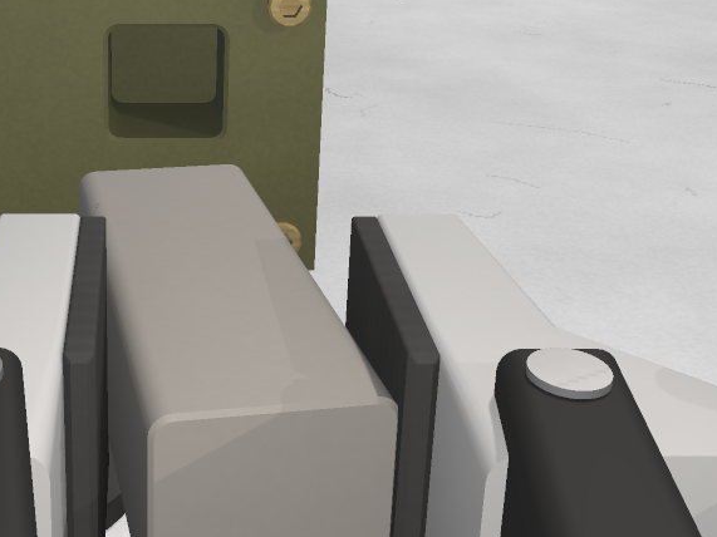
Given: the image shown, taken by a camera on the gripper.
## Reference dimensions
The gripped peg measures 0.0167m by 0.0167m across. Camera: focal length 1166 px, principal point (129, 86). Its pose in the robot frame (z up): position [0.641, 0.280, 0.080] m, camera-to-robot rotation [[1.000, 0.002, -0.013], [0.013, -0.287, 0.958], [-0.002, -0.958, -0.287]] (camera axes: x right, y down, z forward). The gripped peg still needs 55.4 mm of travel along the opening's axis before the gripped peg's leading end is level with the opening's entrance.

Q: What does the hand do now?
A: Swing the gripped peg's rear end 9° to the left, pivoting on its tip. Shift the gripped peg 1.4 mm to the right. Then slide it straight in.
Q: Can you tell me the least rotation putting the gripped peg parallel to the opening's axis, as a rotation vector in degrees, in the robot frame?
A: [0, 0, -9]
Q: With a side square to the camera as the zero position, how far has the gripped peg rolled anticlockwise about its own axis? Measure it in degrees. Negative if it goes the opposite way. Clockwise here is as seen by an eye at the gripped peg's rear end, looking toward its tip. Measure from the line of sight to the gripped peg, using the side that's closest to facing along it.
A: -20
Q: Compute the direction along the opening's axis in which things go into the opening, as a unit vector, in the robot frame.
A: [0.00, 1.00, 0.00]
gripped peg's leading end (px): (161, 243)
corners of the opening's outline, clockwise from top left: (107, 27), (225, 28), (222, 139), (108, 139)
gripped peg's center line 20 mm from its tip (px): (200, 339)
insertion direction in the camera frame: [0.01, -0.29, 0.96]
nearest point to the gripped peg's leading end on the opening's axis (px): (175, 240)
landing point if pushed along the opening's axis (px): (156, 87)
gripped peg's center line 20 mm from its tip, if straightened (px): (164, 341)
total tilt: 9°
